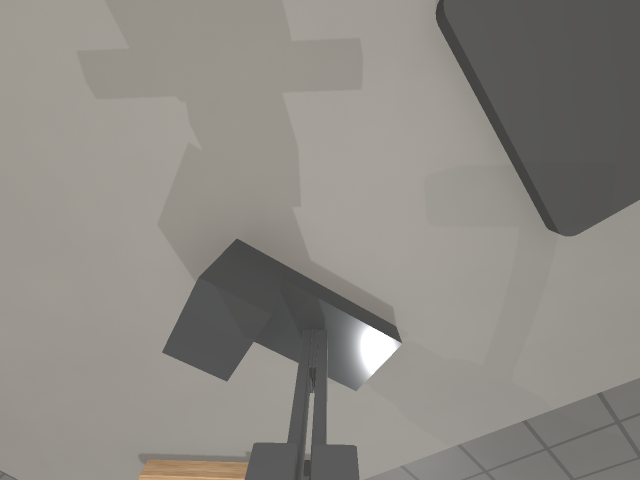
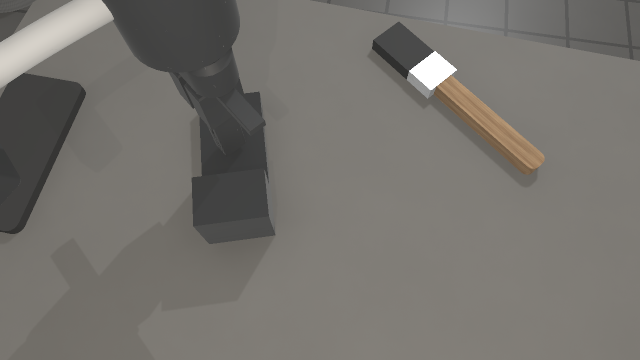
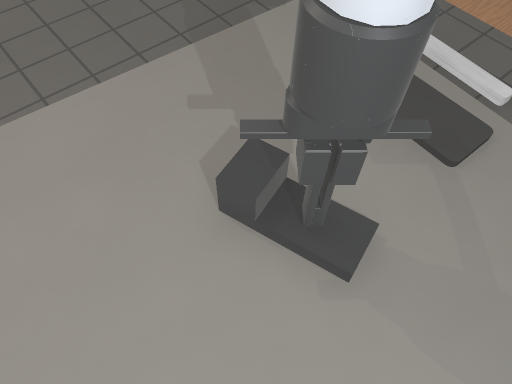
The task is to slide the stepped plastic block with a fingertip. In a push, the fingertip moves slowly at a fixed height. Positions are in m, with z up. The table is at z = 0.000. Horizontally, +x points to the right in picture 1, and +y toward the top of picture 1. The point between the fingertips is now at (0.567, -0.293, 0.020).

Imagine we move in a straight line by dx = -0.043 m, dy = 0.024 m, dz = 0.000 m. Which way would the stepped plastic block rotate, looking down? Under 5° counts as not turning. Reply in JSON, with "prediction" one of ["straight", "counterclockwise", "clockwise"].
{"prediction": "straight"}
